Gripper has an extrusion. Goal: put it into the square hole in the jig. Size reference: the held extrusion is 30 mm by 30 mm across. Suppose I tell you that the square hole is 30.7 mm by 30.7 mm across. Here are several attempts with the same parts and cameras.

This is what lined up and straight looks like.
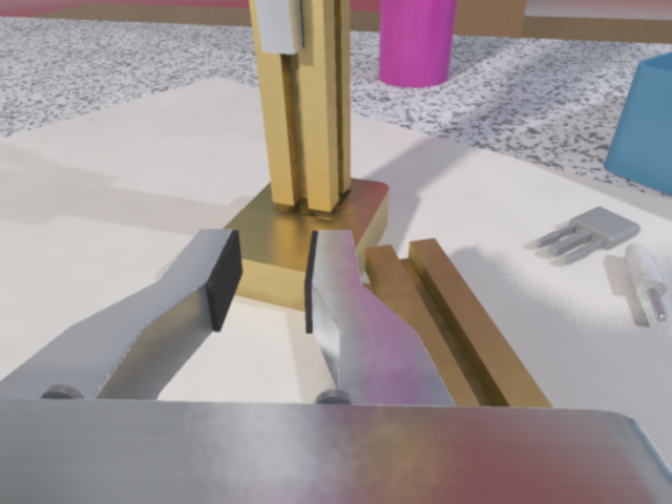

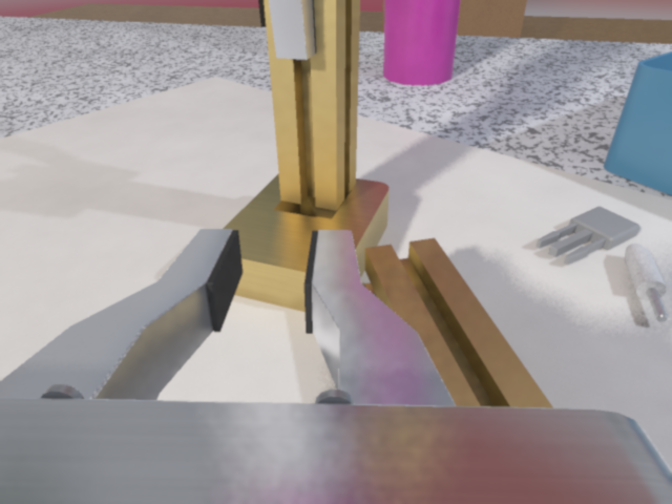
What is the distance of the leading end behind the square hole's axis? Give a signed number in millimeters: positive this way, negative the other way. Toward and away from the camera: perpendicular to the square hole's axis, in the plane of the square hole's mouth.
7.6
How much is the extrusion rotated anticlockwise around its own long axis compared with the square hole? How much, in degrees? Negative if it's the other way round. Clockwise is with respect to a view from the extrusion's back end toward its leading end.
0
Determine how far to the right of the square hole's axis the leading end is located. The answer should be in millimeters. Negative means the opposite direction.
3.3
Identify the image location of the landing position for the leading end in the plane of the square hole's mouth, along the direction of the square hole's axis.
(319, 192)

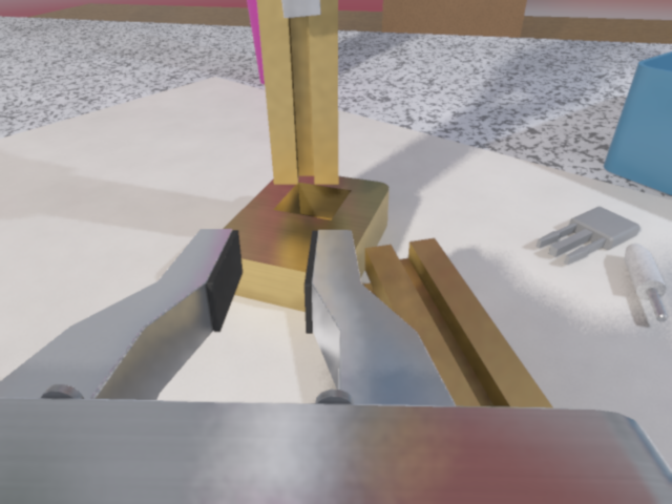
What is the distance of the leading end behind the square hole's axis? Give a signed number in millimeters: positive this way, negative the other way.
1.7
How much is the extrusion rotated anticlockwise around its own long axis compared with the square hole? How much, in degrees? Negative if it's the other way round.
20
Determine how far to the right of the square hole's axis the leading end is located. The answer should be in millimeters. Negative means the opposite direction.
-1.9
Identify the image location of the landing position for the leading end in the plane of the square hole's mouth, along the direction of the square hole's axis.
(309, 198)

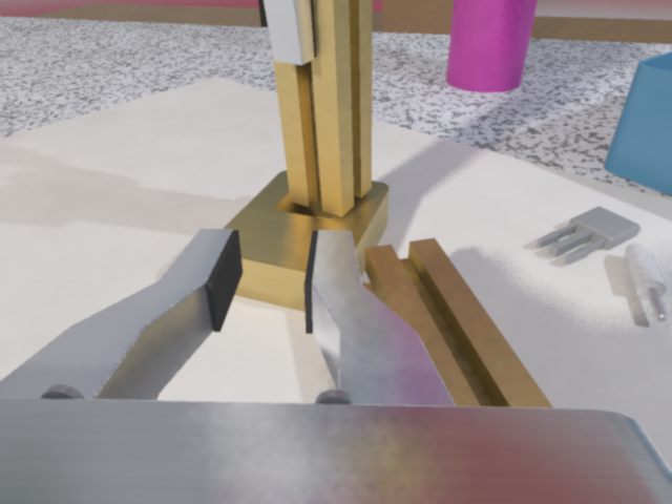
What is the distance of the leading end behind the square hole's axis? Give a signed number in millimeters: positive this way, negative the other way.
1.2
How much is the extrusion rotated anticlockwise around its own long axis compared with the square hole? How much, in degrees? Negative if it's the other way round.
-11
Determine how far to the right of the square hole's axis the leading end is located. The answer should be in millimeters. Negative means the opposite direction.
9.4
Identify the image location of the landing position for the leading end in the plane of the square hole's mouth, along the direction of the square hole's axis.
(331, 197)

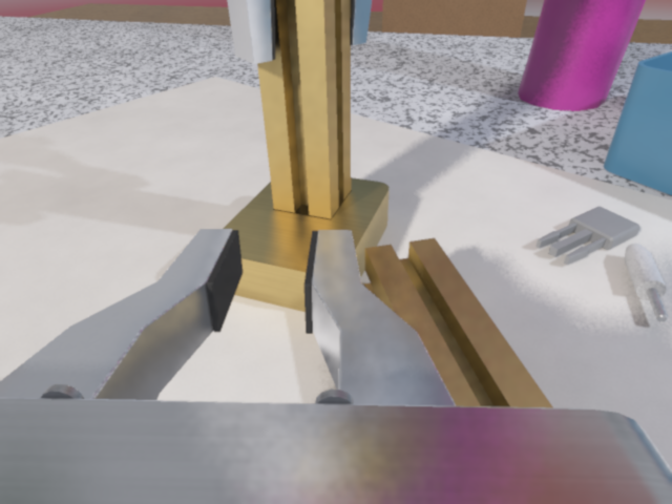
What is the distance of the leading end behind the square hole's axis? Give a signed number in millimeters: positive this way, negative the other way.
0.1
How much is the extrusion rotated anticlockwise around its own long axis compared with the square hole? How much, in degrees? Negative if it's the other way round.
0
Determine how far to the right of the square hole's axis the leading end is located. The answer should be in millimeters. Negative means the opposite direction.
0.0
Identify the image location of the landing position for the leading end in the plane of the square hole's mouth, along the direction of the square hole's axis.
(313, 199)

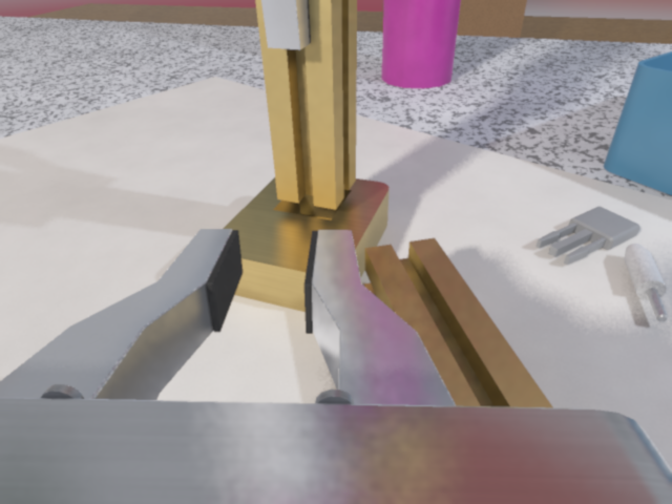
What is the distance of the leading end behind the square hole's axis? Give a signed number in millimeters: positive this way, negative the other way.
-1.1
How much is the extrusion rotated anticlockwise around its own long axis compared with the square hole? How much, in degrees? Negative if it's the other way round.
0
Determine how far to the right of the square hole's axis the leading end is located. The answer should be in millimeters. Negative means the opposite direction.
2.5
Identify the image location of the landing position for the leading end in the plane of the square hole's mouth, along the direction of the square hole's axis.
(318, 200)
